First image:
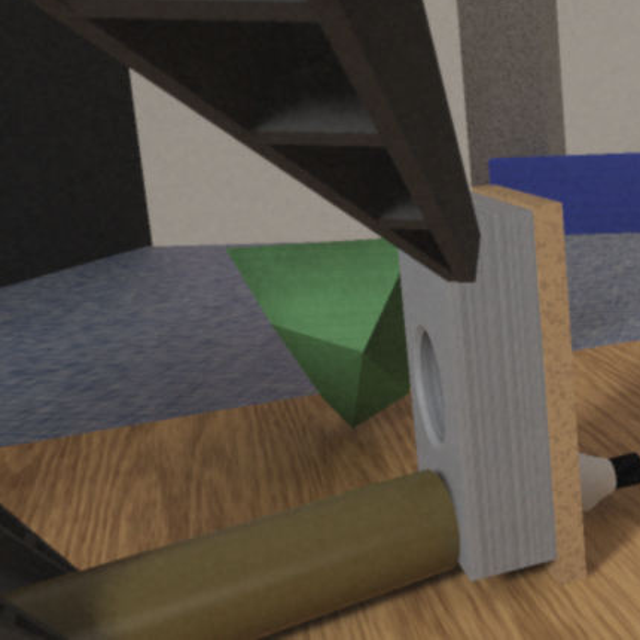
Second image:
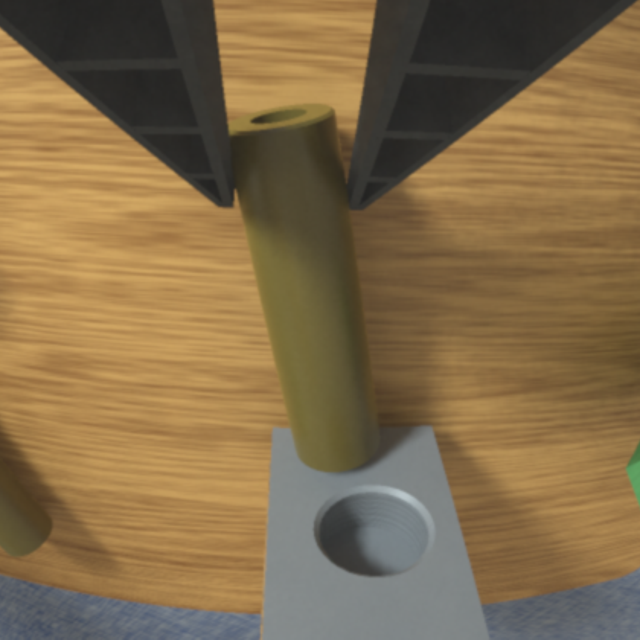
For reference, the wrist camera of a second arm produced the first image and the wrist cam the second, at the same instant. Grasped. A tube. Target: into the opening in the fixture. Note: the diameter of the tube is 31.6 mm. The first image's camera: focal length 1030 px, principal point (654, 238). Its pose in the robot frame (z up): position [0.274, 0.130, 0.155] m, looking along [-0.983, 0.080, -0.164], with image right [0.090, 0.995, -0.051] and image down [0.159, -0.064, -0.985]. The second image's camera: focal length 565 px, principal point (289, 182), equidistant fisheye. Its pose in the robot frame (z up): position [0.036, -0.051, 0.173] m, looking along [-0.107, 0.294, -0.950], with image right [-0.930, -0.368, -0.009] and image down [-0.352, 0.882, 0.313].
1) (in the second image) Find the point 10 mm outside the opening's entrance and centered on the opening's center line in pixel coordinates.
(378, 510)

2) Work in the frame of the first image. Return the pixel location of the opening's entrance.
(428, 387)

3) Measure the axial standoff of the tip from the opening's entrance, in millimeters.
3.1

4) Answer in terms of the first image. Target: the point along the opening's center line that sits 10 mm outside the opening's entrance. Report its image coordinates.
(396, 393)

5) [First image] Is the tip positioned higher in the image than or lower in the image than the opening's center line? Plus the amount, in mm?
40.4 mm lower

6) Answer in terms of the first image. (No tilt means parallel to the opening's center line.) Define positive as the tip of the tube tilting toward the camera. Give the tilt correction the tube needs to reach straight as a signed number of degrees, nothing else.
10

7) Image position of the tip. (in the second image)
(337, 441)

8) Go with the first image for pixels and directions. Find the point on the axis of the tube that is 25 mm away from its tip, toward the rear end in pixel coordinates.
(359, 544)

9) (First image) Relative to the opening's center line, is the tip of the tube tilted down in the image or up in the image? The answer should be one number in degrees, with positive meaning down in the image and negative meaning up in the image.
-4

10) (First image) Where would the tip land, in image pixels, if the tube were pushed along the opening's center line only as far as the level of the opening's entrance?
(447, 516)

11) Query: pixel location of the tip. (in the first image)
(437, 518)

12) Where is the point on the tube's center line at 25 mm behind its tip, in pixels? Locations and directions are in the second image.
(328, 391)

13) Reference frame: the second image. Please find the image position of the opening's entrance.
(374, 528)

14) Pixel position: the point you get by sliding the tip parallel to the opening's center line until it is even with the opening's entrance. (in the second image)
(336, 447)

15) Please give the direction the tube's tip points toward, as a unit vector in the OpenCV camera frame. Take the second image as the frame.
[0.17, 0.94, 0.30]

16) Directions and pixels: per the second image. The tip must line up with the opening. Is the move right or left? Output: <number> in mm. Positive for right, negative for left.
16.9

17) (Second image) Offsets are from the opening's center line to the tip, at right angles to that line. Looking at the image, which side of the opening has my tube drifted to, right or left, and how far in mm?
Left, 16.9 mm
